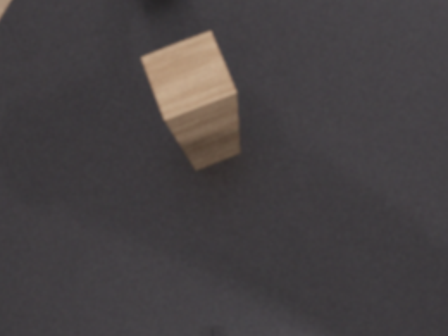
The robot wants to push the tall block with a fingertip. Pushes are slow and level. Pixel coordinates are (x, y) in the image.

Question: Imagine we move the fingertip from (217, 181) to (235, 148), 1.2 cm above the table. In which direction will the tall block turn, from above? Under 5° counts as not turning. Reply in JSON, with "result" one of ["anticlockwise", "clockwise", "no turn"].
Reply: {"result": "anticlockwise"}
